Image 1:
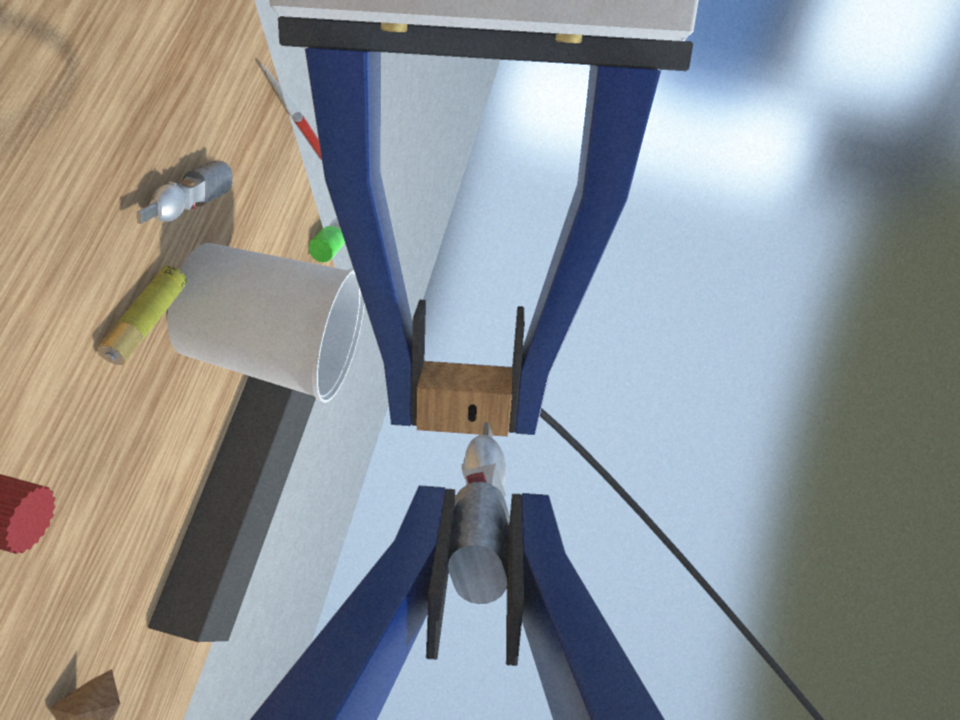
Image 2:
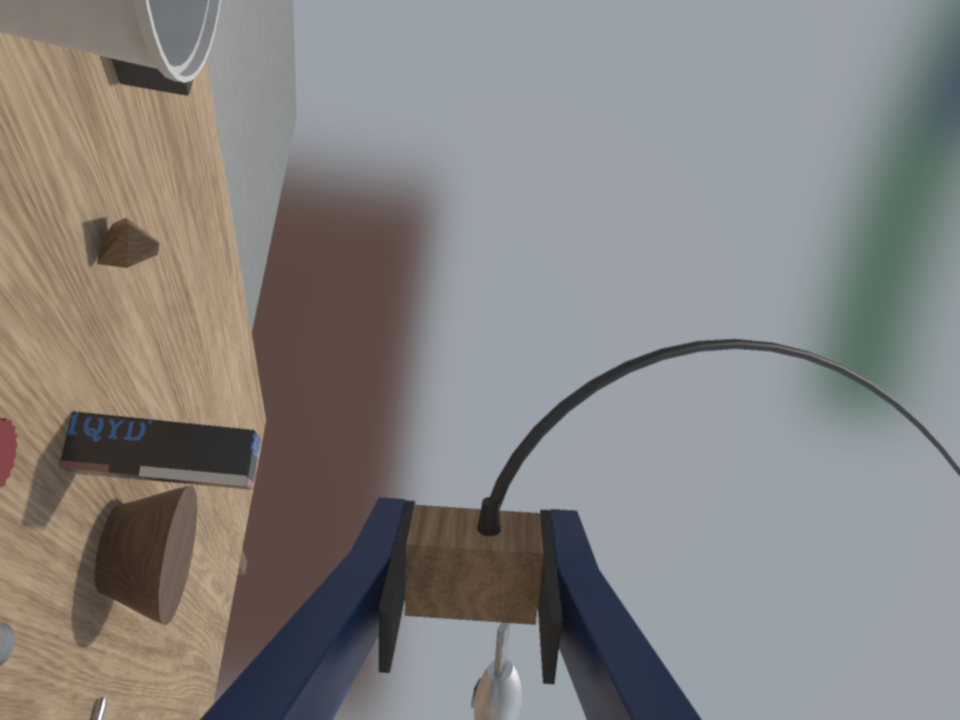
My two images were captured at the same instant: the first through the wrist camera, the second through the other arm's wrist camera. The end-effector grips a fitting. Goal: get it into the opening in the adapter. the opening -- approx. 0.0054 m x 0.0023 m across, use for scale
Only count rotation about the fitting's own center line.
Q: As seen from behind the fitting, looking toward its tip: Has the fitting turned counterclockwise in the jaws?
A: Yes
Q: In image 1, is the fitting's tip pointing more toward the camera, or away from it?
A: Away
